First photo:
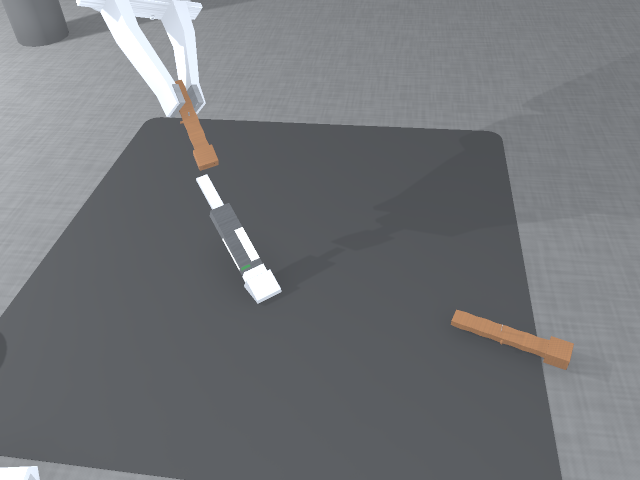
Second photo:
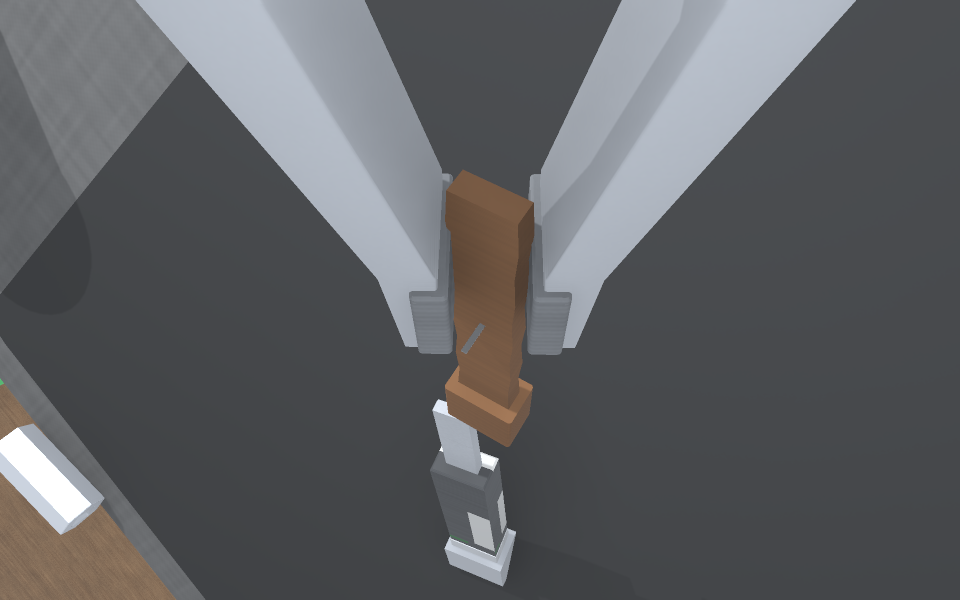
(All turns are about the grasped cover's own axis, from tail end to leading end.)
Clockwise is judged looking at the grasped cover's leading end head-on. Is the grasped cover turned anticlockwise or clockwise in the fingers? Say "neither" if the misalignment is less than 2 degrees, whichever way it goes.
Anticlockwise
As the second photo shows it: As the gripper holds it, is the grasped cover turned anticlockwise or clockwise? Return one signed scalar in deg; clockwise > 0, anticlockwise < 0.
30.3
